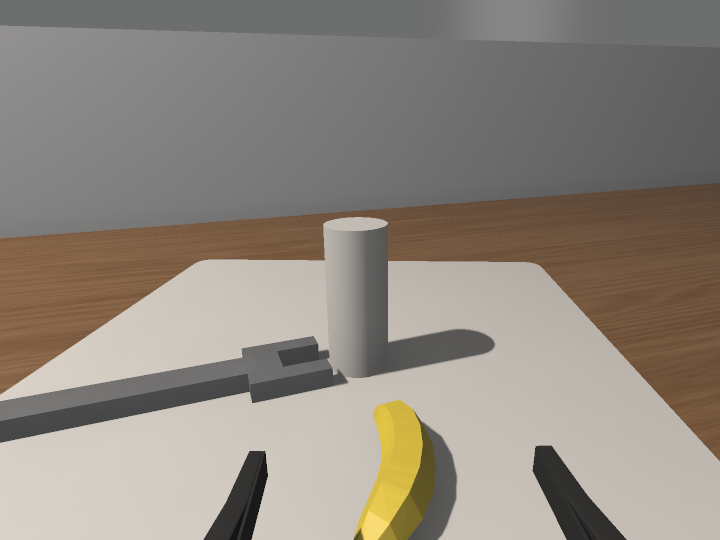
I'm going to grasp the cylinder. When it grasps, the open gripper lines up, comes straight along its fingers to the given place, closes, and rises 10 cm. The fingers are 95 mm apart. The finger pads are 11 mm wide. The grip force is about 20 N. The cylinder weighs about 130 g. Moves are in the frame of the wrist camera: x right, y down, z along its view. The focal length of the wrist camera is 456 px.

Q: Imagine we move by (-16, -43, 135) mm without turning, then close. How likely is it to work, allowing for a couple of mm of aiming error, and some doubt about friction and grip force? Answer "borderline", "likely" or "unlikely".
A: unlikely

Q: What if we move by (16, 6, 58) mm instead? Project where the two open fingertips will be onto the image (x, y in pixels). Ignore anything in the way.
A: (323, 425) and (520, 422)

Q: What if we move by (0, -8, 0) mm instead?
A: (266, 441) and (533, 436)

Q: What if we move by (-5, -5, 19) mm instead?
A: (263, 431) and (502, 426)

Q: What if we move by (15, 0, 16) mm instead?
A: (312, 445) and (554, 441)

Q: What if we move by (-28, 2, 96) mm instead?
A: (252, 395) and (420, 391)

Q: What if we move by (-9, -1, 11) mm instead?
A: (248, 447) and (497, 443)

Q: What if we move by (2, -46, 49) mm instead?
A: (293, 320) and (498, 316)
